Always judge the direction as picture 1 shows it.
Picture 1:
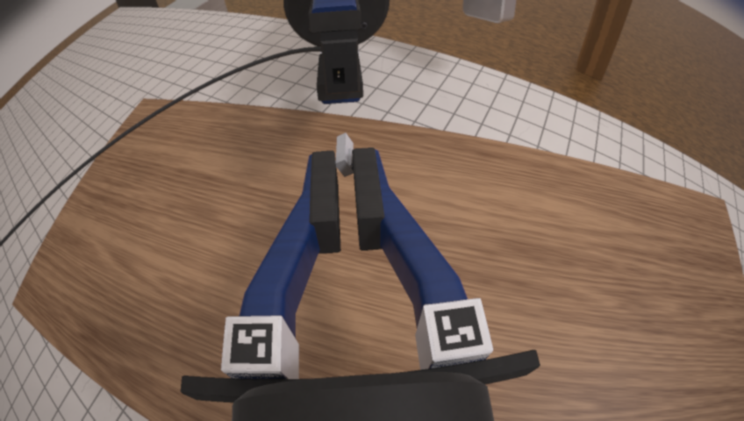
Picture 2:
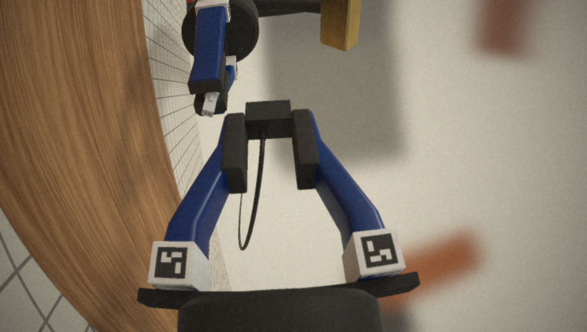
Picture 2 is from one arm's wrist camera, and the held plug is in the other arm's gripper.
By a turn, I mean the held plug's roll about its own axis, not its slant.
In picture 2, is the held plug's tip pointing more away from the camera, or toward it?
toward

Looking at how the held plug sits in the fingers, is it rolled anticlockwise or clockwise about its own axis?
anticlockwise
